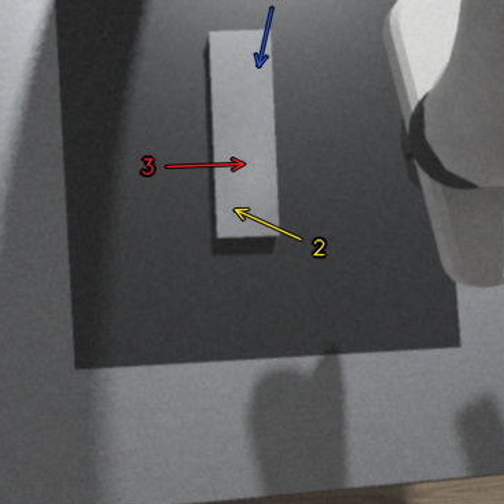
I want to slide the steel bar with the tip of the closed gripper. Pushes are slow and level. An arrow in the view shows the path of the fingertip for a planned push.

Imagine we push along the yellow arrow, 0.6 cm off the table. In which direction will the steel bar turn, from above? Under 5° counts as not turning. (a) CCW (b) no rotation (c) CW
c

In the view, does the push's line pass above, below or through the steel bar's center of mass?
Below it

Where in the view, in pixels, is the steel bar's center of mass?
[242, 134]

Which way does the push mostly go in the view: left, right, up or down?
left

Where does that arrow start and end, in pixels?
From [301, 239] to [235, 209]
